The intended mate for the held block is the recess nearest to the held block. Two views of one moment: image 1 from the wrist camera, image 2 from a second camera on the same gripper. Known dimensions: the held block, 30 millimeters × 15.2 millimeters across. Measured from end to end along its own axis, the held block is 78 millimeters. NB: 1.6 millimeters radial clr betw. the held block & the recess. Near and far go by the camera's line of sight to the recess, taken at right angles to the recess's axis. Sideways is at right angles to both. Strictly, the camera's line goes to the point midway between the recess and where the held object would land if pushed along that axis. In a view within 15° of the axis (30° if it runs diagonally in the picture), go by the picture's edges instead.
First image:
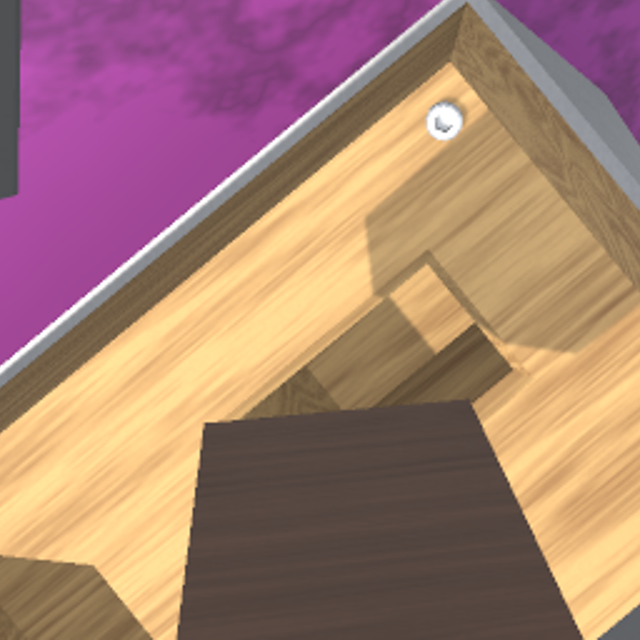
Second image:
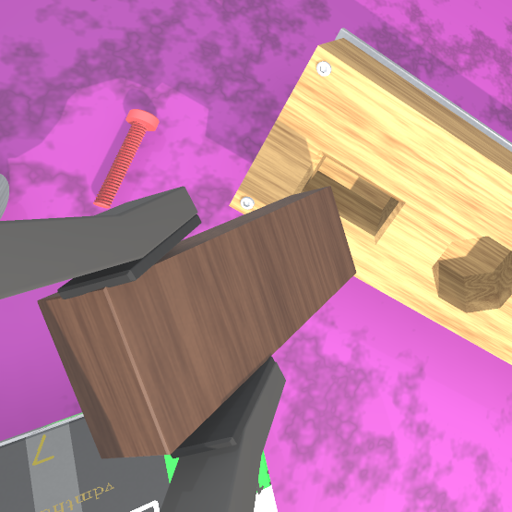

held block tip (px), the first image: (338, 481)
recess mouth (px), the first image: (373, 402)
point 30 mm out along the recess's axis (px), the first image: (337, 547)
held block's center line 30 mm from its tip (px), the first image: (358, 618)
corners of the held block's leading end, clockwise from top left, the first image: (204, 422), (468, 398), (469, 540), (200, 571)
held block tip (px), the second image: (324, 233)
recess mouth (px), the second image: (349, 199)
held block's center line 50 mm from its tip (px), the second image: (220, 301)
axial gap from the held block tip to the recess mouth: 25 mm
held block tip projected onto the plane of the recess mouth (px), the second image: (340, 203)
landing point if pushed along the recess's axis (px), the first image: (368, 373)
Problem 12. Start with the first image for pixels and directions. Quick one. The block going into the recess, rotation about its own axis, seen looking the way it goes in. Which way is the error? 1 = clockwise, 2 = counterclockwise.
1
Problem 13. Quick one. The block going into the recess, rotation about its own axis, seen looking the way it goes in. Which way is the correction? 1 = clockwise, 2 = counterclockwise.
2
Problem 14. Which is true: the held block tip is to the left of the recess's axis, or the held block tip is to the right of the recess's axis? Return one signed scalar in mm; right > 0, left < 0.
-2
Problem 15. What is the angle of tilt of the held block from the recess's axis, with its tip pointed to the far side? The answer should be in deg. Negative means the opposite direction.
+12
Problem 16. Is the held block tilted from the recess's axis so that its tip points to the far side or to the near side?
far side
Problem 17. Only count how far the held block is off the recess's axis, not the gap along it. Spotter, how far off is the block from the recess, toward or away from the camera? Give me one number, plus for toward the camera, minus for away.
+4 mm
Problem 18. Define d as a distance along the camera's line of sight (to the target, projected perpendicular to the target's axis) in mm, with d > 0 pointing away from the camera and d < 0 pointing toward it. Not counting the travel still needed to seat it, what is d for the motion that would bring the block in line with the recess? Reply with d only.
4
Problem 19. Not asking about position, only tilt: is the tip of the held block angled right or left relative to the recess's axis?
left
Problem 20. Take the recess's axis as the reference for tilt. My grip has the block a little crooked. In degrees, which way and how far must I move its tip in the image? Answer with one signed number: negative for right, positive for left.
-10°
